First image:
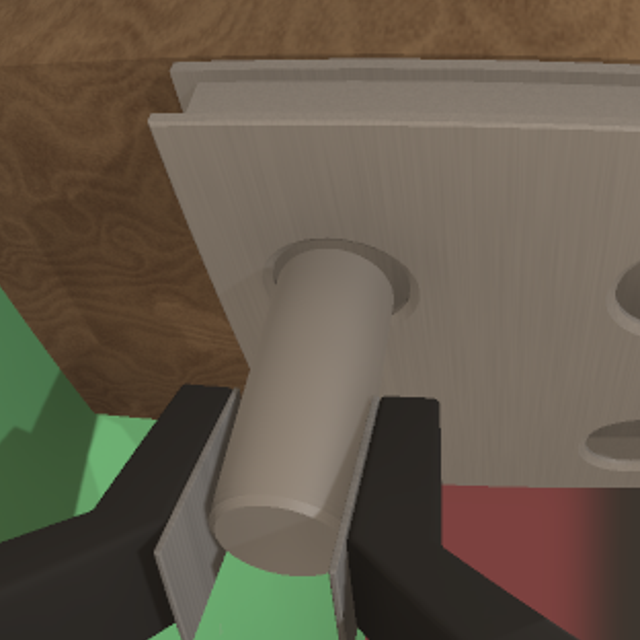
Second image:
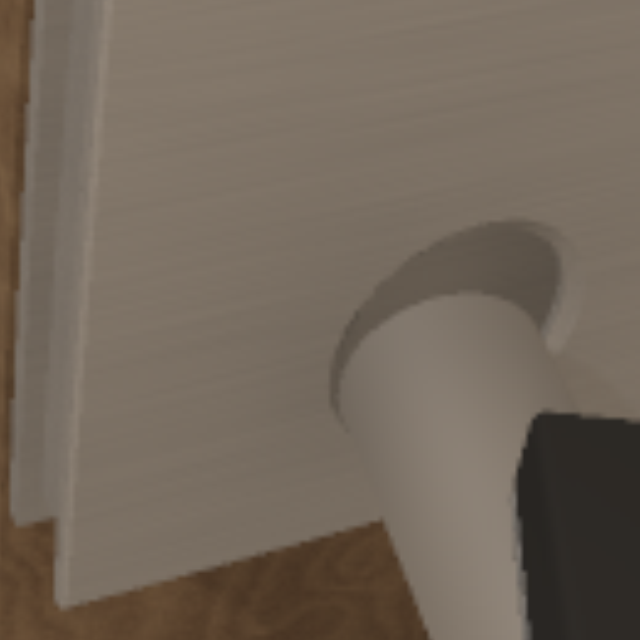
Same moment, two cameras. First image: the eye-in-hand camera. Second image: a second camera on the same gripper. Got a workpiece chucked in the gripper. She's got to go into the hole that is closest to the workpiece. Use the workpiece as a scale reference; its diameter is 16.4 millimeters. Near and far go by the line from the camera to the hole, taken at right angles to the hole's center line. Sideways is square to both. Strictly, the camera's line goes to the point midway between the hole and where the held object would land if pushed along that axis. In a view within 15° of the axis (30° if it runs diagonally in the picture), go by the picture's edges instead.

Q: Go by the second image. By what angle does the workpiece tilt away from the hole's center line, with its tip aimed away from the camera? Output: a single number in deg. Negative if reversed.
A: 7

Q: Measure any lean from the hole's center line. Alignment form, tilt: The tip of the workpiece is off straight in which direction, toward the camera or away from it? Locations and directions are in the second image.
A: The tip is off straight by 7° away from the camera.

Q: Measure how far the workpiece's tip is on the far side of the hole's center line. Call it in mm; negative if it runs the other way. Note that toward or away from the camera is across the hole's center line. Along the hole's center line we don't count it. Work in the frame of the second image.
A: -2.4

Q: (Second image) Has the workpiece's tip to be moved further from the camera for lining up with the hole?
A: Yes

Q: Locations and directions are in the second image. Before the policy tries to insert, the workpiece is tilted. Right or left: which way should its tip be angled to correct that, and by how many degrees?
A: Left, 9 degrees

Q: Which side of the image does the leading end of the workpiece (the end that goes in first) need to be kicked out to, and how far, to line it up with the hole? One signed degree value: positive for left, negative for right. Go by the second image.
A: 9°

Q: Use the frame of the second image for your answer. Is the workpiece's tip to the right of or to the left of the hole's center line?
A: Left
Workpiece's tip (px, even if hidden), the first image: [336, 290]
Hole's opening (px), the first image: [340, 289]
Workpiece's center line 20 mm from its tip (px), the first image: [310, 400]
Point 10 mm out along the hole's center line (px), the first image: [330, 348]
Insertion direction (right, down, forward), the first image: [0.03, -0.78, 0.63]
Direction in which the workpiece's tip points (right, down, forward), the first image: [0.02, -0.63, 0.78]
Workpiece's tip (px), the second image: [438, 368]
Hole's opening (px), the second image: [459, 337]
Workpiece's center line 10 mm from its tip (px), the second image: [479, 459]
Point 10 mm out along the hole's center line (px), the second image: [524, 421]
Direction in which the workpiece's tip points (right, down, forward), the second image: [-0.27, -0.64, 0.72]
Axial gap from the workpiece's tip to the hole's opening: 2.9 mm
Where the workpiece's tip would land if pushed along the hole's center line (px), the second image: [420, 344]
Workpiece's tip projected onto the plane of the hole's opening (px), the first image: [338, 273]
